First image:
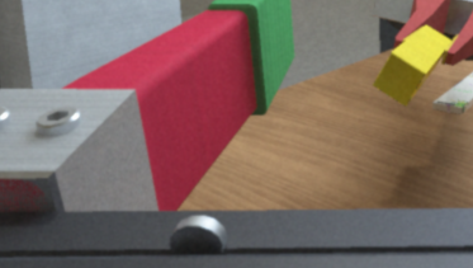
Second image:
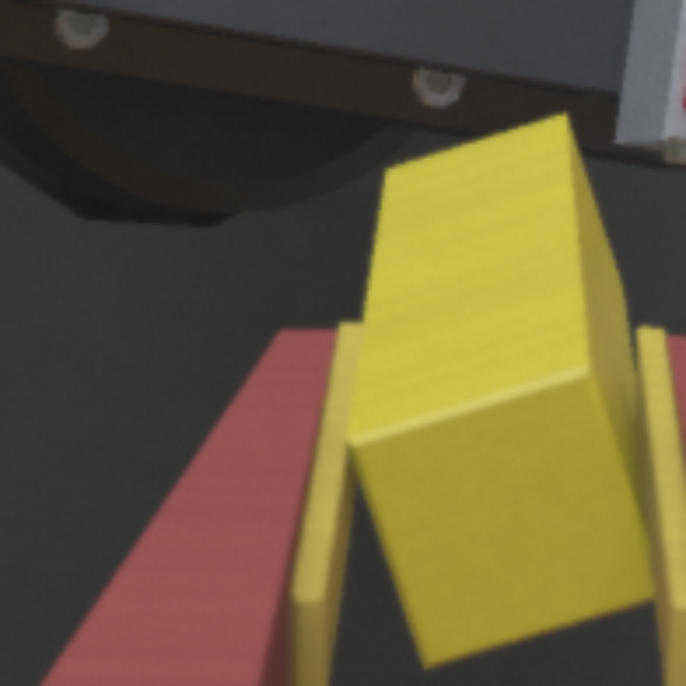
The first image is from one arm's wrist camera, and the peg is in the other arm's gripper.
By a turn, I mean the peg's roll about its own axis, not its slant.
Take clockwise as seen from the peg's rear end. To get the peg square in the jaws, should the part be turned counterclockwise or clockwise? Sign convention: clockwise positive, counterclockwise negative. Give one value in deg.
+19
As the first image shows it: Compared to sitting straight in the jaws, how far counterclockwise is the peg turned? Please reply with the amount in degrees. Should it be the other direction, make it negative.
-19
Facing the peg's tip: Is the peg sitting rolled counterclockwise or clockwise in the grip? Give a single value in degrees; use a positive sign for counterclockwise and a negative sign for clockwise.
-19
